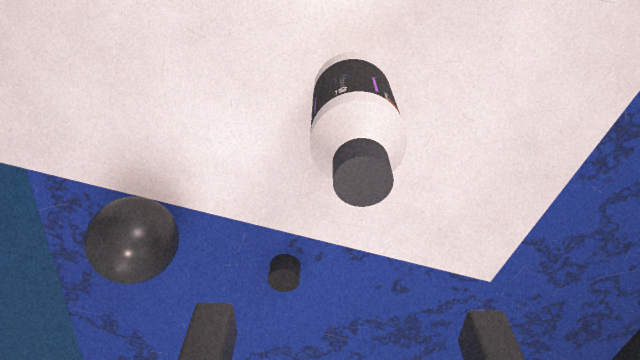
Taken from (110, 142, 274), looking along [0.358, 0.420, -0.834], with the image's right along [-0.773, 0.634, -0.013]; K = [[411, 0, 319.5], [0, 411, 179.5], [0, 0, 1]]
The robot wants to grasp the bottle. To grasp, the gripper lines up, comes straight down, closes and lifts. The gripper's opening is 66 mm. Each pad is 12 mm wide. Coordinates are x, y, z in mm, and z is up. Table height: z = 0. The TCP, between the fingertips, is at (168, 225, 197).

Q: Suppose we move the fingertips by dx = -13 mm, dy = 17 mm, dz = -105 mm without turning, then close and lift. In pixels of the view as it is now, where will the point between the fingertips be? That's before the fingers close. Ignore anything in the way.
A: (379, 157)

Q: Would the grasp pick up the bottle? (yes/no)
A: yes

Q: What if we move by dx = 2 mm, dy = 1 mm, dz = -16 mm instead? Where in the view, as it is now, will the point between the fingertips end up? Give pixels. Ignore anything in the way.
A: (344, 287)

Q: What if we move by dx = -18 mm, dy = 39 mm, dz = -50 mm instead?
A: (434, 252)

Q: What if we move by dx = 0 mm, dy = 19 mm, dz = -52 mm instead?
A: (371, 242)

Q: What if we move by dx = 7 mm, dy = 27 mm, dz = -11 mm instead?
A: (378, 344)

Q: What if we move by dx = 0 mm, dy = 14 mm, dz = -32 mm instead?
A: (367, 268)

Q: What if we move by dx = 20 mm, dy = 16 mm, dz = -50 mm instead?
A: (329, 262)
